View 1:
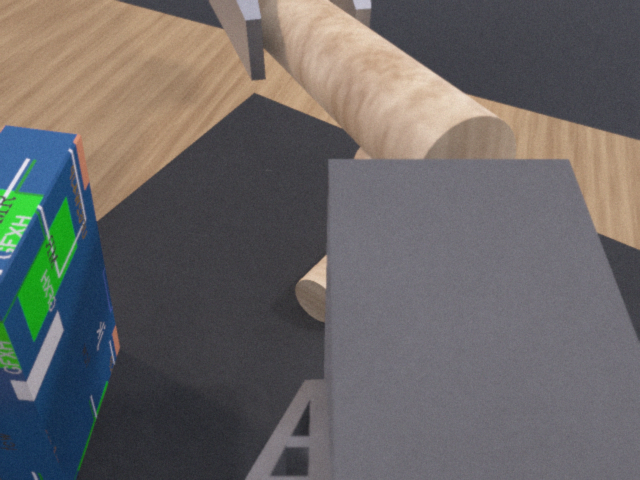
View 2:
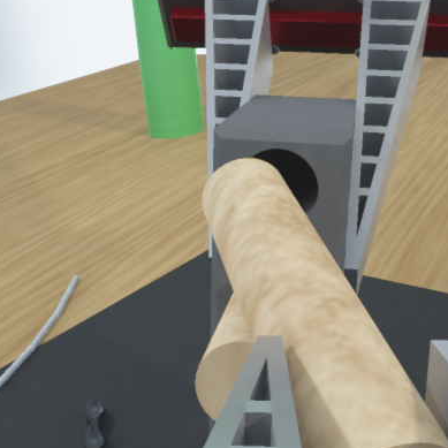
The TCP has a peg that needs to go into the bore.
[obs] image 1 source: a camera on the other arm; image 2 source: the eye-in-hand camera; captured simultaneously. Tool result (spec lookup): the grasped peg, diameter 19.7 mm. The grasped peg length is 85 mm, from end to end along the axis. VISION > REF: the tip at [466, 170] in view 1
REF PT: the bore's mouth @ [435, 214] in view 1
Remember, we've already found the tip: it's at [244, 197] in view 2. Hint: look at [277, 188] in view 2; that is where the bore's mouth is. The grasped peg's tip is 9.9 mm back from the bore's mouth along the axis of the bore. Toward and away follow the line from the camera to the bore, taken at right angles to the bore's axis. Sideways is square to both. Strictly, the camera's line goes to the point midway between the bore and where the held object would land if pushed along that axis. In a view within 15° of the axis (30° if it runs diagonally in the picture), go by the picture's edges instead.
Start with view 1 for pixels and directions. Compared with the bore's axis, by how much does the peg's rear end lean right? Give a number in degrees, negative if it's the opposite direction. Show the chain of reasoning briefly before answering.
Tip at [466, 170]
50 mm back along its center line: [341, 65]
If it were straight, that would be at [431, 11]
The difference has a component of 98.1 px left
At about 4.55 px/mm, that's 98.1 / 4.55 = 21.6 mm
Its rear end leans asin(21.6 / 50) = 26° that way, so its tip points right
Answer: -26
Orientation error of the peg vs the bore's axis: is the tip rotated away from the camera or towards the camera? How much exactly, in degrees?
5° towards
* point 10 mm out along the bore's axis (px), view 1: [427, 170]
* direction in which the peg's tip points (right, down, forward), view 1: [0.39, 0.56, -0.73]
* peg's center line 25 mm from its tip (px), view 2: [272, 254]
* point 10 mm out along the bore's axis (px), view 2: [271, 199]
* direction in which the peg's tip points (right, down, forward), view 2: [-0.23, -0.43, 0.87]
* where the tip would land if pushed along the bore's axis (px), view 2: [250, 186]
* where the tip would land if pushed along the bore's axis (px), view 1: [476, 213]
